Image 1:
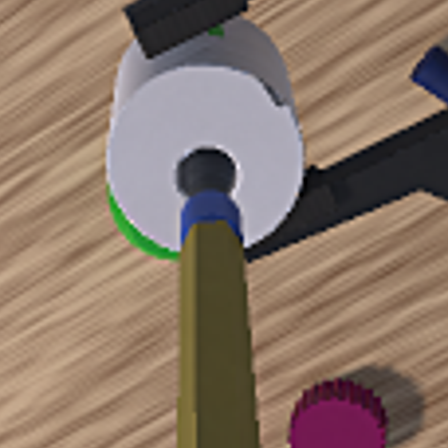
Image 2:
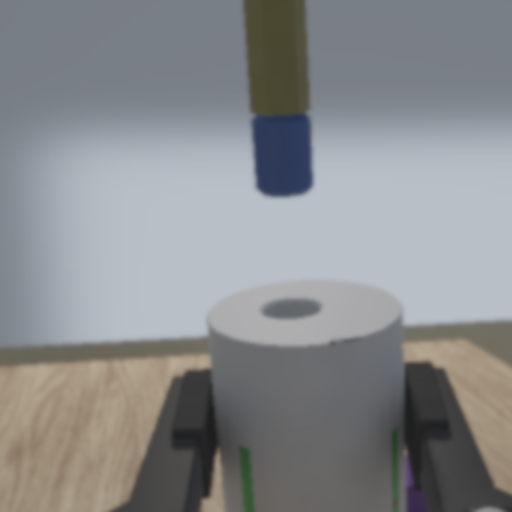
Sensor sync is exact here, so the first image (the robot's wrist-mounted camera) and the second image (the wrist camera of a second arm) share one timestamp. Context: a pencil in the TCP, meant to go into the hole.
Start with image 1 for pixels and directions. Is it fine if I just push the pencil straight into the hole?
Yes. It's lined up and straight, so slide it straight in.
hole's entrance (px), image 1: [208, 177]
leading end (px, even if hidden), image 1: [210, 217]
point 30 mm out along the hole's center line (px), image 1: [211, 246]
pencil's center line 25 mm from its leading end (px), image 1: [213, 283]
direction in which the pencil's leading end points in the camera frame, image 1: [-0.05, -0.48, 0.88]
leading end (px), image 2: [285, 193]
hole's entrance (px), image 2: [291, 308]
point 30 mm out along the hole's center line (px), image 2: [280, 117]
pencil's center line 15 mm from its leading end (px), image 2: [279, 91]
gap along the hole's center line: 18.6 mm
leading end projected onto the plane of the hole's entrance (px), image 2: [291, 308]
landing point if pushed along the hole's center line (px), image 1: [208, 176]
